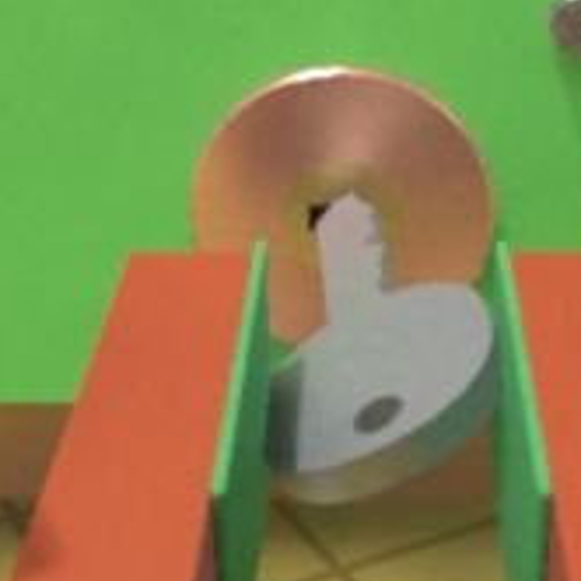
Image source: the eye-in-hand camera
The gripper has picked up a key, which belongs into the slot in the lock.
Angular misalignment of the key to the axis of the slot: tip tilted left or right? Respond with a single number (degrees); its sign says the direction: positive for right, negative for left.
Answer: -5.5
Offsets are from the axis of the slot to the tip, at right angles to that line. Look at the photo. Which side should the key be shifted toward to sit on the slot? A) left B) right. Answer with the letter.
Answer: A
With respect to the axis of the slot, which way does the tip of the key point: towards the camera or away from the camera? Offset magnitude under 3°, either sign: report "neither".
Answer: Towards
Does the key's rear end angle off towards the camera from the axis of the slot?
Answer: No
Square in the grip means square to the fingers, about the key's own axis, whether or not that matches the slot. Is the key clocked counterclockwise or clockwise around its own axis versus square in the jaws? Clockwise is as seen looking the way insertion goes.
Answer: Counterclockwise
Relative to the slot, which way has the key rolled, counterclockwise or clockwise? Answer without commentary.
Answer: Counterclockwise
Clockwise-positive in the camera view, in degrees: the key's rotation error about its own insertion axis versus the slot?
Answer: -27.4°
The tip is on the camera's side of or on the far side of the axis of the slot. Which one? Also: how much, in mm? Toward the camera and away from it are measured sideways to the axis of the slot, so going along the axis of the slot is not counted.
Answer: 2 mm to the camera's side
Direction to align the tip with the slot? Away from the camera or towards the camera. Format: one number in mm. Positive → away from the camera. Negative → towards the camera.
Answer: 2
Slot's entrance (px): (342, 217)
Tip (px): (349, 206)
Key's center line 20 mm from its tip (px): (366, 304)
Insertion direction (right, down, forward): [0.00, -0.34, 0.94]
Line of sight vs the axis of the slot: 20.9°
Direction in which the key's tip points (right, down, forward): [-0.09, -0.40, 0.91]
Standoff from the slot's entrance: 3 mm
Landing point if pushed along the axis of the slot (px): (350, 196)
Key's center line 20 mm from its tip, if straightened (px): (344, 289)
